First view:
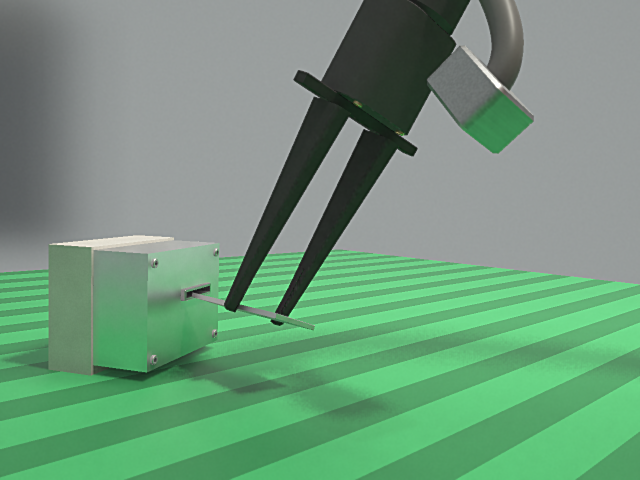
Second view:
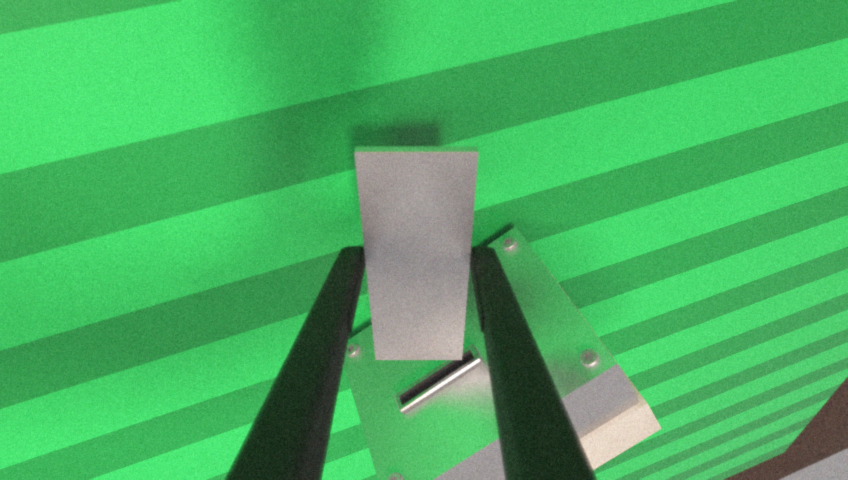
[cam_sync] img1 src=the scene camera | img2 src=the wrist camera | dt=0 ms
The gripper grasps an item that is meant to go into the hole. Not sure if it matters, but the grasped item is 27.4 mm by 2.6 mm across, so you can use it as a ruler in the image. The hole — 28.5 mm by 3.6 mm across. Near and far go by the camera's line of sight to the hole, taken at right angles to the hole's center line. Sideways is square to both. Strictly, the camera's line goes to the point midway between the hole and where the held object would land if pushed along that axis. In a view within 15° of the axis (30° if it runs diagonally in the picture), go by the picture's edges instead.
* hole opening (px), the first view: (198, 291)
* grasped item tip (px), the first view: (210, 300)
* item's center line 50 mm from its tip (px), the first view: (261, 313)
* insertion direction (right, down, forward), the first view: [-0.95, -0.05, 0.31]
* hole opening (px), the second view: (435, 377)
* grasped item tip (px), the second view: (418, 357)
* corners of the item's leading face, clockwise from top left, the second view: (376, 353), (461, 353), (461, 360), (375, 360)
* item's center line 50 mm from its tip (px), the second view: (417, 243)
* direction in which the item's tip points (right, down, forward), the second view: [0.00, 0.73, 0.68]
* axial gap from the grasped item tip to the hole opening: 8.1 mm
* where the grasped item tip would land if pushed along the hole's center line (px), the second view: (430, 366)
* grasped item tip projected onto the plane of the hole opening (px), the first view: (198, 299)
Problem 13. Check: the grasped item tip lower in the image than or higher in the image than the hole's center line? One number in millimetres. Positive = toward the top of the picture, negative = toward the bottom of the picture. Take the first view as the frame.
-4.5
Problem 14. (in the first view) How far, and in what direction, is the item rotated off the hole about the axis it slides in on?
20.0 degrees clockwise
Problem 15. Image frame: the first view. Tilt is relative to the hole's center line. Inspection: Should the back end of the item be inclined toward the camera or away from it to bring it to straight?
The back end should be inclined 29.2° away from the camera.
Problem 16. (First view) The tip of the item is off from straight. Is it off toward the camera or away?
away
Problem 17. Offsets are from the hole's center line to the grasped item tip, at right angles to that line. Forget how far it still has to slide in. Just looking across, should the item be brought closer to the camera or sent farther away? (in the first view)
closer
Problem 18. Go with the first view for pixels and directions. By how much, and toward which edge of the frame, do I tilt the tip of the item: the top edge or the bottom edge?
4.8° toward the bottom edge
